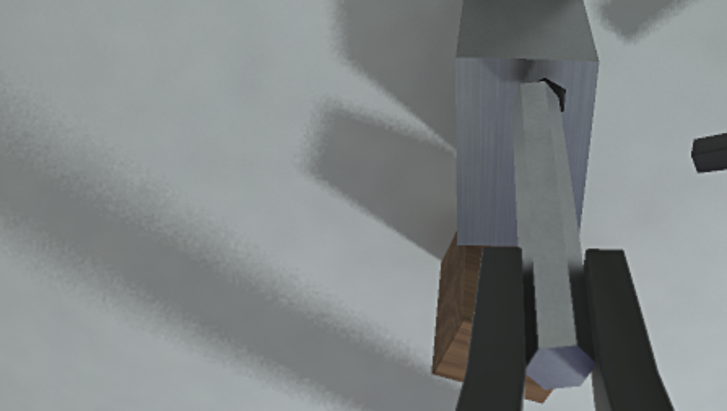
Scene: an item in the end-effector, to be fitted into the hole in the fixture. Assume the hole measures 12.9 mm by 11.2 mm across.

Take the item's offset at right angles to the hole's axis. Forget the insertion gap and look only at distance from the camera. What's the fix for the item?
Move it away from the camera.

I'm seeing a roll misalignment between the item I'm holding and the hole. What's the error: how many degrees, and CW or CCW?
21° CW

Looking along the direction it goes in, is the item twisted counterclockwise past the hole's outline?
No.

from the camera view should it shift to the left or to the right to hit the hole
to the right
